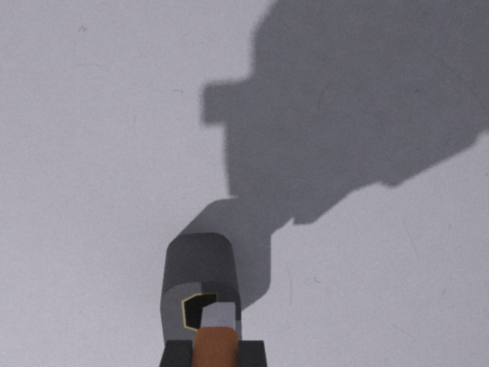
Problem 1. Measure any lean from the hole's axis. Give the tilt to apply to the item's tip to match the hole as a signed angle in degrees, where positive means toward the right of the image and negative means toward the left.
-6°
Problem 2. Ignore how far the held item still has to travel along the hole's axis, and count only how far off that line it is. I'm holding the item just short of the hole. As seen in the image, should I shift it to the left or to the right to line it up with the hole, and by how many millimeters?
To the left, 6.5 mm
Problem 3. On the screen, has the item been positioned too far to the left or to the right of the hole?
It has been positioned too far to the right.
